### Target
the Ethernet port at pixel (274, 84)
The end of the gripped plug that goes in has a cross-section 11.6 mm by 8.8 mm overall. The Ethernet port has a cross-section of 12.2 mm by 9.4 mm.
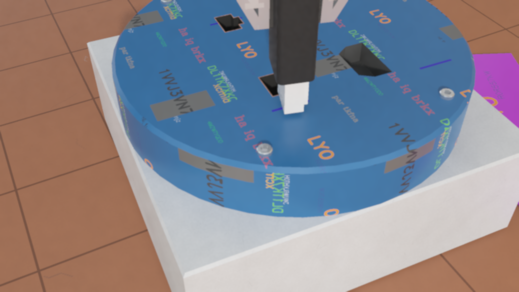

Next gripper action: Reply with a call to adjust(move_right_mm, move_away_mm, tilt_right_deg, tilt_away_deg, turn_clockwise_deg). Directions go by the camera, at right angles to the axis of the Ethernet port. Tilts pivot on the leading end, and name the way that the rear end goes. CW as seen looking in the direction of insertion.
adjust(-5.7, 12.0, 1, 5, -14)
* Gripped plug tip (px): [290, 101]
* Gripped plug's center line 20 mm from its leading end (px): [291, 56]
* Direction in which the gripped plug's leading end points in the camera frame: [0.02, 0.67, 0.74]
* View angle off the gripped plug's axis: 46°
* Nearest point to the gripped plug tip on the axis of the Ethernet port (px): [274, 80]
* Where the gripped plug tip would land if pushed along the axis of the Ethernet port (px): [290, 105]
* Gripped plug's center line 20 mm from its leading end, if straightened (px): [292, 53]
